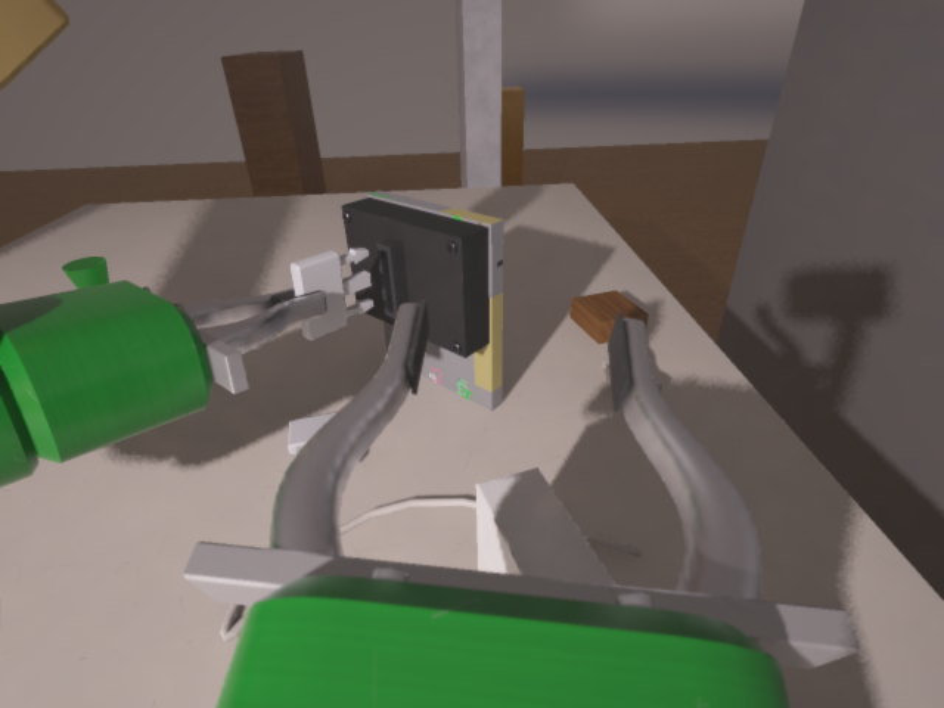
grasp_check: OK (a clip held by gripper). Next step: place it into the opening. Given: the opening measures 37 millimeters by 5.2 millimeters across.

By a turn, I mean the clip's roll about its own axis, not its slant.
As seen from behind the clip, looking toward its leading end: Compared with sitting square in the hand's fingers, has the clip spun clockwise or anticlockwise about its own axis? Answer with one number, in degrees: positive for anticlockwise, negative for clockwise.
-7

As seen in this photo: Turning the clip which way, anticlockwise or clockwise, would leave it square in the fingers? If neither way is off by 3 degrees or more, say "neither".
Anticlockwise

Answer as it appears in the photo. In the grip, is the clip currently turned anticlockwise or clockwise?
Clockwise
